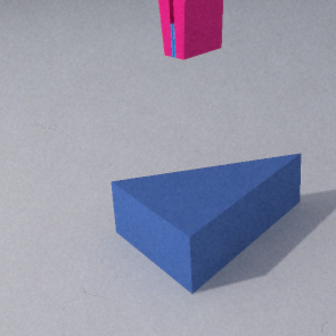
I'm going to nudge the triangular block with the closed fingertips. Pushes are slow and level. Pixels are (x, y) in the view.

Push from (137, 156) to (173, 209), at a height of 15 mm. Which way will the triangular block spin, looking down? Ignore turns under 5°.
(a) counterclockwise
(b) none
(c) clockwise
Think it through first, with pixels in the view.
In the view, it goes mostly down.
The center of mass is at (204, 213). Projected to the push's height, it's at (204, 208).
The push's line passes left of the center of mass.
Pushing down, left of the center of mass, turns it counterclockwise.
Answer: a
